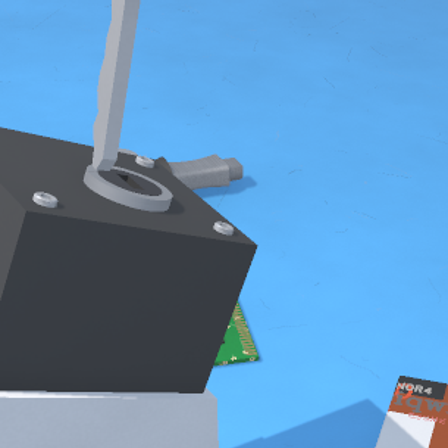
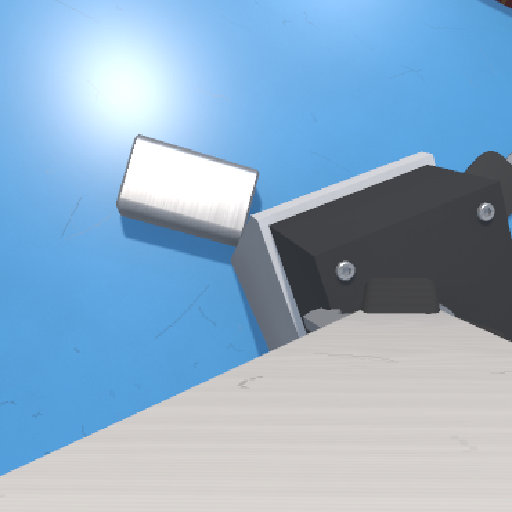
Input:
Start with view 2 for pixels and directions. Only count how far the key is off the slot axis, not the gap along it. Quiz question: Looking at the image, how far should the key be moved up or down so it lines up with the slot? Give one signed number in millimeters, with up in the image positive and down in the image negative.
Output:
-13.0 mm
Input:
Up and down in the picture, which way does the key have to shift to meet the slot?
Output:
Down
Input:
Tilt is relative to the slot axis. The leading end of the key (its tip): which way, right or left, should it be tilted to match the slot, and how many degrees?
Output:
Left, 4°
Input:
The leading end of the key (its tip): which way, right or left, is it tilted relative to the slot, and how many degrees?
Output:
Right, 4°
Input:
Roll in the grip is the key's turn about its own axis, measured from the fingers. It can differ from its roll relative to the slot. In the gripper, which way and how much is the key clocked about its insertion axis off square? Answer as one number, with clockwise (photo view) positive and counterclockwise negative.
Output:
-10°
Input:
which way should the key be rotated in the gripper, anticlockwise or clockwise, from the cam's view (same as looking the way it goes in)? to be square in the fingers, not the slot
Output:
clockwise
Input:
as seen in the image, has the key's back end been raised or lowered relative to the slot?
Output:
it's been raised.
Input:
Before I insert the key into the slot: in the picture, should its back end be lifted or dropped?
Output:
Dropped
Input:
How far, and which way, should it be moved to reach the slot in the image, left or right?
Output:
29.4 mm right
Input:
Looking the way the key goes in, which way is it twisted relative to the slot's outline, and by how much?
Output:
Clockwise, 7°
